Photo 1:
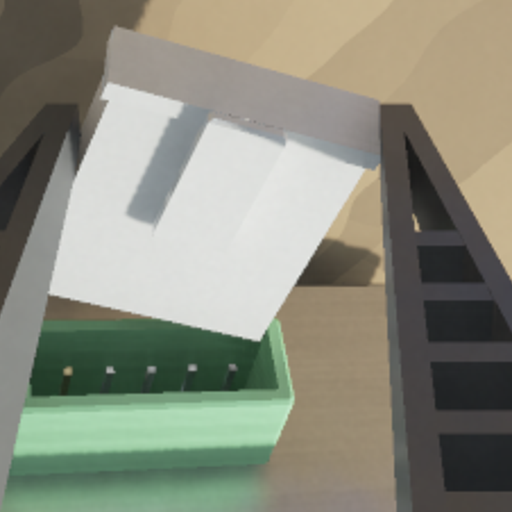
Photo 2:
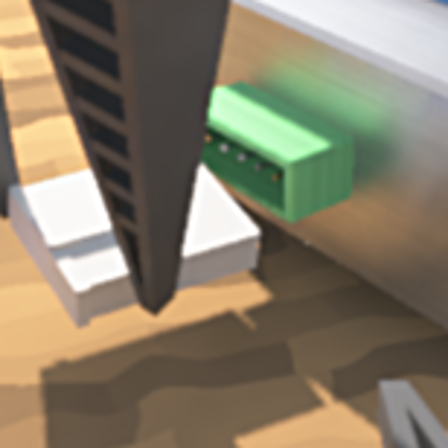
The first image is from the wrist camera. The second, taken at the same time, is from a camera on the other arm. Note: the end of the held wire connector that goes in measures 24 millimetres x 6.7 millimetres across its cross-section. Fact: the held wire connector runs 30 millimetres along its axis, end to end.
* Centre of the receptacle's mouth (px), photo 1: x=154, y=360
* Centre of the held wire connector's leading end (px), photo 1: x=147, y=290
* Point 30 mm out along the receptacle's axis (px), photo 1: x=211, y=166
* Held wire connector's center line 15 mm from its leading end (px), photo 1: x=195, y=197
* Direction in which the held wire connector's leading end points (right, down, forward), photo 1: [-0.38, 0.69, 0.62]
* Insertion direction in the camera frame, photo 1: [-0.24, 0.70, 0.68]
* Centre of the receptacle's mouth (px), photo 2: x=233, y=160
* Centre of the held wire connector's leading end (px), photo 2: x=220, y=204
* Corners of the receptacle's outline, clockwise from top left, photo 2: x=185, y=111, x=285, y=168, x=284, y=212, x=186, y=153
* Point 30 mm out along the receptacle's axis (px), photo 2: x=65, y=222
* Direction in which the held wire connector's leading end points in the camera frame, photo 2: [0.87, -0.30, 0.38]
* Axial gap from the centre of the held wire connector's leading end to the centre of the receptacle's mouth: 3.0 mm
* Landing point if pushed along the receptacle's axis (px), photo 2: x=235, y=198
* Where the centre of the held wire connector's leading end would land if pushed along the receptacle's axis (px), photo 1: x=142, y=307
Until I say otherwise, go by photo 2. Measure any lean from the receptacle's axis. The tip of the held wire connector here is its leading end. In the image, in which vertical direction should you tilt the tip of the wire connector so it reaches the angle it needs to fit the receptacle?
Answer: Up
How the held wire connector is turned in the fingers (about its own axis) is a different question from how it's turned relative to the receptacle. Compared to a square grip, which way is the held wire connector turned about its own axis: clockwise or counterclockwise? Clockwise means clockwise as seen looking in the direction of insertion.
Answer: Counterclockwise
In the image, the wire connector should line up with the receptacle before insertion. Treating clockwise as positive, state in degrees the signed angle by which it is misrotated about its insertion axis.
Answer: +10°
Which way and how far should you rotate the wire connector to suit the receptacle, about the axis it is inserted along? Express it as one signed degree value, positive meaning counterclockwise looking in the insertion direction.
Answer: +10°
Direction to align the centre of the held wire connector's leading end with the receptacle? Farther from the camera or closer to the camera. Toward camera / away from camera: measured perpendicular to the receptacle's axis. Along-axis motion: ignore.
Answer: Closer
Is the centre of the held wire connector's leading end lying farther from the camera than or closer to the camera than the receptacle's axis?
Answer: Farther
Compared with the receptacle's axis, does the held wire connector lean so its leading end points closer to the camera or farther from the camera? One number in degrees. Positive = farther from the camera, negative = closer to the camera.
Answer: -7
